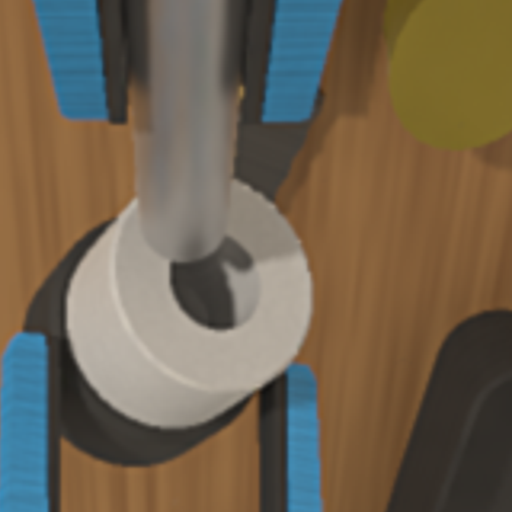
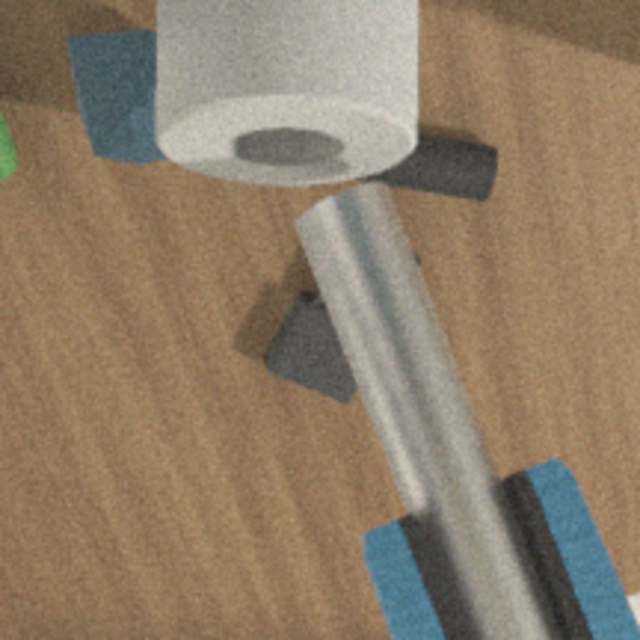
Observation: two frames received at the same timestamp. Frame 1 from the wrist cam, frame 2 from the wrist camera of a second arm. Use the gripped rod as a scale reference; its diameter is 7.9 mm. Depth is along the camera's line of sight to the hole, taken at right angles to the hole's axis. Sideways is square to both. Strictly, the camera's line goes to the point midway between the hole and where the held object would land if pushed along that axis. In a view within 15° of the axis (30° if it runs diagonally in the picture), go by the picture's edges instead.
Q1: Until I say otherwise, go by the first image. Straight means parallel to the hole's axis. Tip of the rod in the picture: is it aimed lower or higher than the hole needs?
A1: lower

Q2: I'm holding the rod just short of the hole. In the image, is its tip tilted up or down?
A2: Down

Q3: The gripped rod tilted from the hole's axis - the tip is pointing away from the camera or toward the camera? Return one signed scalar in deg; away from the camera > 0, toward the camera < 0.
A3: 16

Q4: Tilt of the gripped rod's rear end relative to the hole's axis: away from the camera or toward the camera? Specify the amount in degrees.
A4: toward, 16 degrees
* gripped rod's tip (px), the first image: [183, 217]
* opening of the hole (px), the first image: [215, 281]
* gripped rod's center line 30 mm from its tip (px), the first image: [186, 32]
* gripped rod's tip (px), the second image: [340, 205]
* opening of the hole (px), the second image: [286, 147]
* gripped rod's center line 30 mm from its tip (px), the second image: [477, 556]
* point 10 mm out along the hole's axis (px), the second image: [284, 278]
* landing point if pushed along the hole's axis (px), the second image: [341, 164]
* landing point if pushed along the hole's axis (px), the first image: [169, 232]
